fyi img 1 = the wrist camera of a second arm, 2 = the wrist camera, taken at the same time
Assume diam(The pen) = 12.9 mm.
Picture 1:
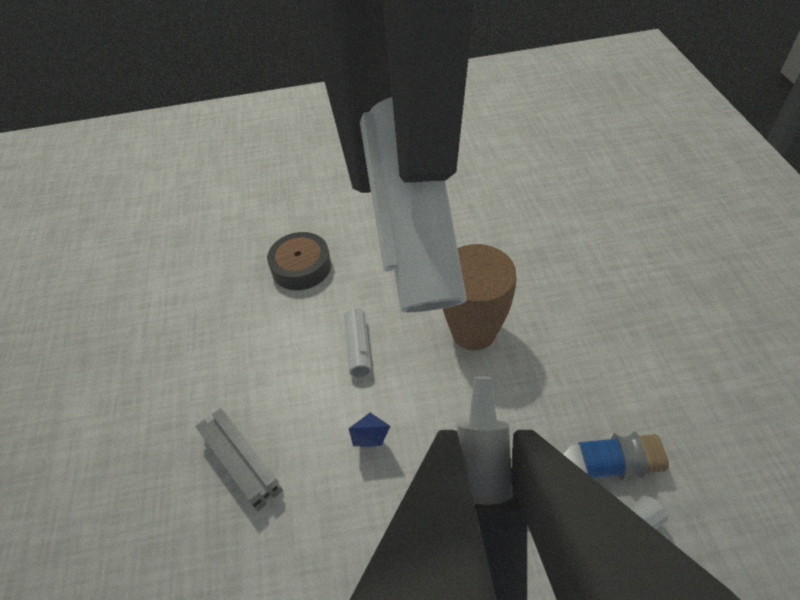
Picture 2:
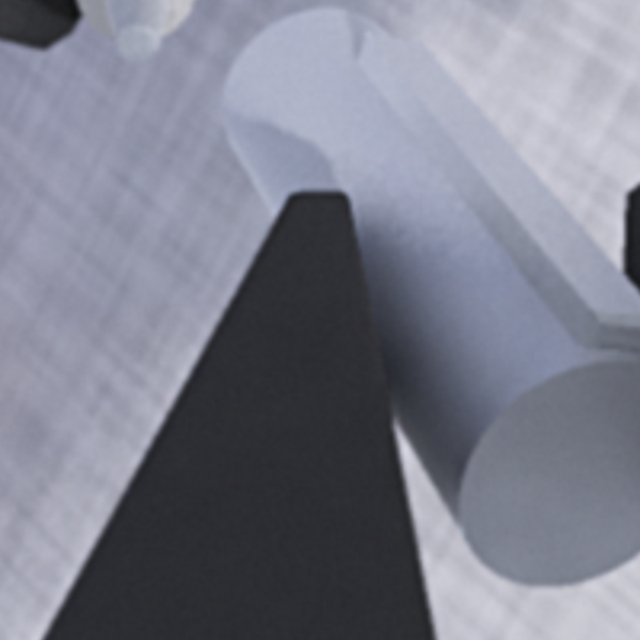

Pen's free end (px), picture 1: (482, 377)
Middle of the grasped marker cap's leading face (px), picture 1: (433, 306)
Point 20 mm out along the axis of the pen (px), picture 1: (482, 288)
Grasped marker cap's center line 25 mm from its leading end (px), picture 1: (416, 207)
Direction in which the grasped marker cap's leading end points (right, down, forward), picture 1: [0.16, 0.98, -0.16]
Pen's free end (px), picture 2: (138, 42)
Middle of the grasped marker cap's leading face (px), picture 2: (313, 94)
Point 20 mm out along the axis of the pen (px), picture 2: (142, 161)
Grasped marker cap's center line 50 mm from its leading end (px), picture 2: (576, 466)
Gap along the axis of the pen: 15.7 mm
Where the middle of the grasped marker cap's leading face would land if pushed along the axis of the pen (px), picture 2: (295, 6)
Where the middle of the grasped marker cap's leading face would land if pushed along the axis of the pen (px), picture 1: (433, 371)
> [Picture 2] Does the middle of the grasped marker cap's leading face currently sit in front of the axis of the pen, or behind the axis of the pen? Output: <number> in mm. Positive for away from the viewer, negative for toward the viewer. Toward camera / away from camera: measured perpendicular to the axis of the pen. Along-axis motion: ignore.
-1.8
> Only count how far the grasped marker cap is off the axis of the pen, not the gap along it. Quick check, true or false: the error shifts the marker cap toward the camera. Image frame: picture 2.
True
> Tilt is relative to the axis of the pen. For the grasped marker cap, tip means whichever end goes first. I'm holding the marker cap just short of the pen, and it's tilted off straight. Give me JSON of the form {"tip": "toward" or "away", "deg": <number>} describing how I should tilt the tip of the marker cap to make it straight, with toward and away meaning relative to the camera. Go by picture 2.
{"tip": "toward", "deg": 2}
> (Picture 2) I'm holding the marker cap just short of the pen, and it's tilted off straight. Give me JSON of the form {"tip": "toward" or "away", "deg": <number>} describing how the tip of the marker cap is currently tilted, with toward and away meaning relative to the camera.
{"tip": "away", "deg": 2}
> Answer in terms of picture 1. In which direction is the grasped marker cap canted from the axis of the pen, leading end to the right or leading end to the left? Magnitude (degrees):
Right, 10°
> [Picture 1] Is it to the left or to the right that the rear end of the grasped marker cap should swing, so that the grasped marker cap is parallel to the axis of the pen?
Right
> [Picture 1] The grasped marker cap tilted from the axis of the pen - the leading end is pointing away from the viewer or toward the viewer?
Toward
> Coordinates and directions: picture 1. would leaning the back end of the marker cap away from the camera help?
no
